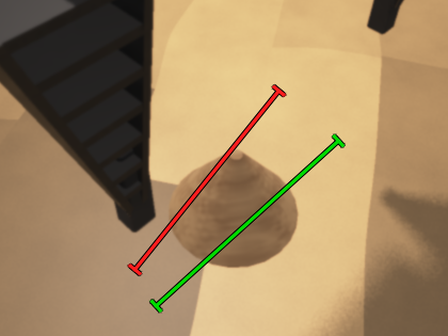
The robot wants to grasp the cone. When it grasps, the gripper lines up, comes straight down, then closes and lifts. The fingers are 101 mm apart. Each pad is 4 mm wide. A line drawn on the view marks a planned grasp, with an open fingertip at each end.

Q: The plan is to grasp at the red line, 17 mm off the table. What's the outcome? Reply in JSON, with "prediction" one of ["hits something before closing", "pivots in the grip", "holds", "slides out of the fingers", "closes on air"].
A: {"prediction": "slides out of the fingers"}
